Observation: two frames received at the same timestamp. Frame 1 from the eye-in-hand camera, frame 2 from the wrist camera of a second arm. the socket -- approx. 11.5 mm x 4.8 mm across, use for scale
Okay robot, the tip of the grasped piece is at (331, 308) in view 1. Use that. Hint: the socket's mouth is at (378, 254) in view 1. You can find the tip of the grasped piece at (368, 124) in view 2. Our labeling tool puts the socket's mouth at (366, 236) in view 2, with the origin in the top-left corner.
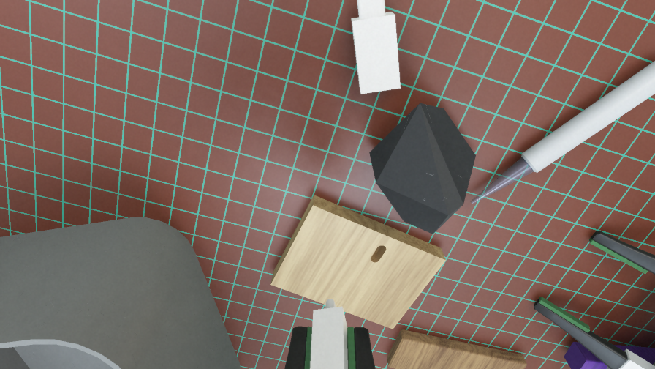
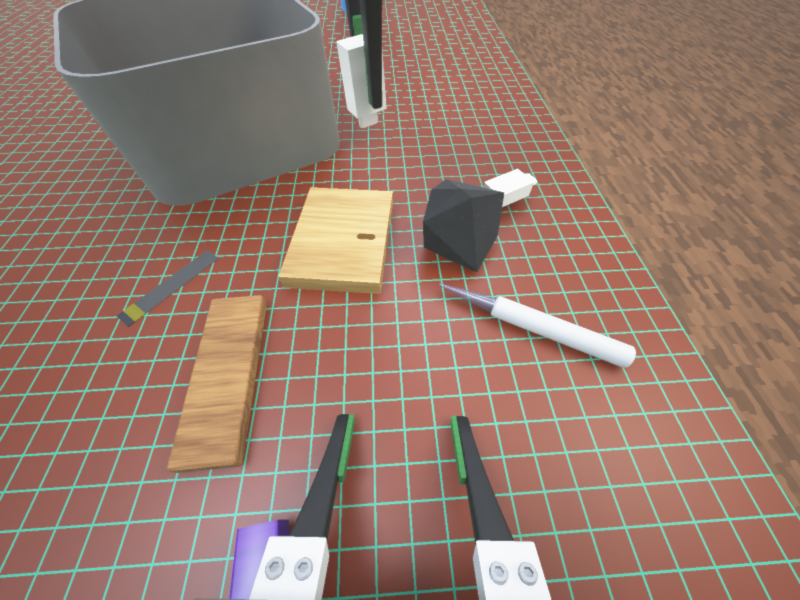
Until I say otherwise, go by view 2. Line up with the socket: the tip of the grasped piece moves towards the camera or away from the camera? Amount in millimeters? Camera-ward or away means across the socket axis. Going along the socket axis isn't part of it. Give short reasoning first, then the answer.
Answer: View 2: leading end at (368, 124), socket at (366, 236)
View 1: leading end at (331, 308), socket at (378, 254)
Let g be the gap along the axis, d the offset away from view 2's camera, and s the offset to the right in view 2
s ≈ 7.7 mm
In view 2 it looks 55.5 mm out along the axis: 0.71 g + 0.71 d - 0.02 s = 55.5
In view 1 it looks 17.8 mm out along the axis: 0.61 g - 0.33 d - 0.72 s = 17.8
Solving: g = 52.4 mm, d = 26.0 mm
=> towards, 26.0 mm
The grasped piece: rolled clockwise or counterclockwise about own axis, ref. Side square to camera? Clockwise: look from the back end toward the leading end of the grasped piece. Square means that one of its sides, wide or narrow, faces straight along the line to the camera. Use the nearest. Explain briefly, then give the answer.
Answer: Across its leading end, its midline runs from (360, 127) to (376, 121)
Square to the camera, that would run from (359, 125) to (378, 123)
So it's rolled about 25° counterclockwise
=> counterclockwise
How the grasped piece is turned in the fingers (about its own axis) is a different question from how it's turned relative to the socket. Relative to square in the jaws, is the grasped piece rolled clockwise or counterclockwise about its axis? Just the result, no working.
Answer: counterclockwise
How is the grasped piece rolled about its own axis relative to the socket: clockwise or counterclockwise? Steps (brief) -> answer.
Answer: Across its leading end, its midline runs from (360, 127) to (376, 121)
Matched to the socket, that would run from (359, 124) to (377, 124)
So it's rolled about 36° counterclockwise
=> counterclockwise
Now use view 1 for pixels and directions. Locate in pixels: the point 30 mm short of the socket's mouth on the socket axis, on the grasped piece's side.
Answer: (384, 295)
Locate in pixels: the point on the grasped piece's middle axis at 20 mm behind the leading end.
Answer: (331, 352)
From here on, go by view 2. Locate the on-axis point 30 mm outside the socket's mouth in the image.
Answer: (360, 195)
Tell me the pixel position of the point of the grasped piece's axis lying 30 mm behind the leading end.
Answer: (360, 55)
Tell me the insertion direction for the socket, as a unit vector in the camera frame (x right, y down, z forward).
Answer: [0.00, 0.56, 0.83]
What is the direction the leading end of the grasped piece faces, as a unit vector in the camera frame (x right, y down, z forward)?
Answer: [0.04, 0.54, 0.84]
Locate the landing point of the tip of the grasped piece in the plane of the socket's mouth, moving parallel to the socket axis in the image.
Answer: (375, 205)
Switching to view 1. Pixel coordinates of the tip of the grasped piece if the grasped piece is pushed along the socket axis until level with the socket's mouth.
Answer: (332, 231)
